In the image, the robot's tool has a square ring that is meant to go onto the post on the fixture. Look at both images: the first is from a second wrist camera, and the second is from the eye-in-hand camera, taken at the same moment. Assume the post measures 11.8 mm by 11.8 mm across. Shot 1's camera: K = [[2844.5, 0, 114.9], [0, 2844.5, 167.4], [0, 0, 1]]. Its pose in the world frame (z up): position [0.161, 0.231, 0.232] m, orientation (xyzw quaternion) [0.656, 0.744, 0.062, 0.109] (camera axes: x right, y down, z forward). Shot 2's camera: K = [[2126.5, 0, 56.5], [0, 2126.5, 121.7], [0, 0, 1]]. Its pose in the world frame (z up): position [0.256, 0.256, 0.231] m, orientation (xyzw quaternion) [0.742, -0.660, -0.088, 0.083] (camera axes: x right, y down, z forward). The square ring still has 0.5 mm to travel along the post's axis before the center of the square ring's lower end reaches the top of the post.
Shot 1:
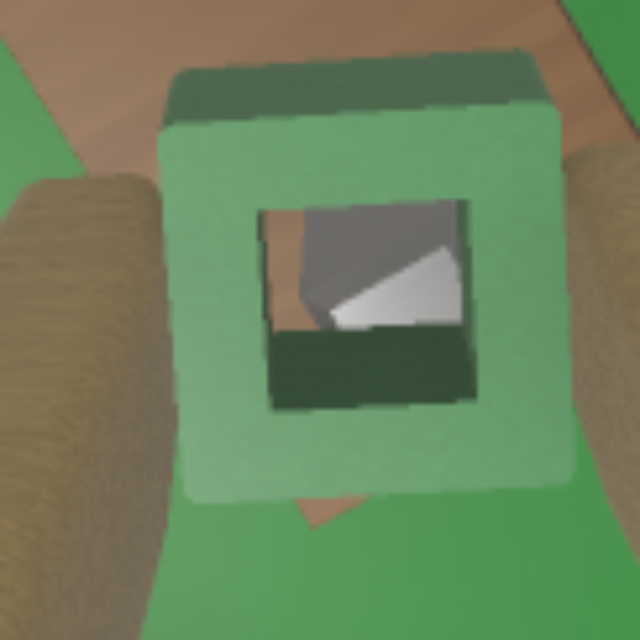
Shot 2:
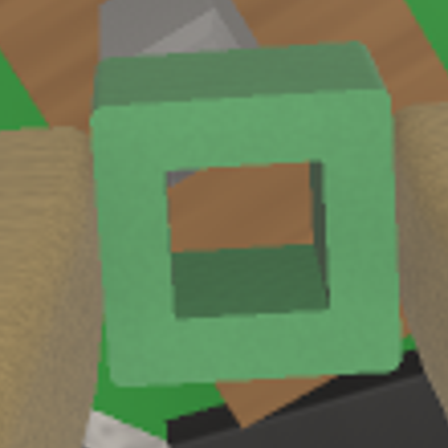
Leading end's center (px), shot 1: [361, 234]
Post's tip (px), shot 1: [421, 333]
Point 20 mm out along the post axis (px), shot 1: [429, 432]
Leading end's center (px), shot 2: [238, 180]
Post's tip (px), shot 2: [192, 102]
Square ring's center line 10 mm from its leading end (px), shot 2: [243, 213]
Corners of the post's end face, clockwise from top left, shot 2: [123, 86], [210, 34], [261, 119], [175, 170]
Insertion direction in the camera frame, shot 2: [0.02, -0.24, 0.97]
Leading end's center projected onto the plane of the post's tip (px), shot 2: [238, 178]
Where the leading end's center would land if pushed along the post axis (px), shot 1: [361, 232]
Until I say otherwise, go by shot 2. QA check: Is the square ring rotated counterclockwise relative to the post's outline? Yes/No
No
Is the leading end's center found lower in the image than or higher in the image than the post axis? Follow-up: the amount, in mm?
6.8 mm lower
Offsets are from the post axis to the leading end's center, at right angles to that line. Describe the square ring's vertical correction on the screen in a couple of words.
Move it up
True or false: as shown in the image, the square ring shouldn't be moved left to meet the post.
False
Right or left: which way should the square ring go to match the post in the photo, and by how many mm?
Left, 4.1 mm
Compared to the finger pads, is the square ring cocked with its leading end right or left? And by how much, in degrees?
1 deg left
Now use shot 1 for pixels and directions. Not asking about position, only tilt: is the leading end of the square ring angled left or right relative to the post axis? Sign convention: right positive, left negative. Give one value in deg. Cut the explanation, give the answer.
-1
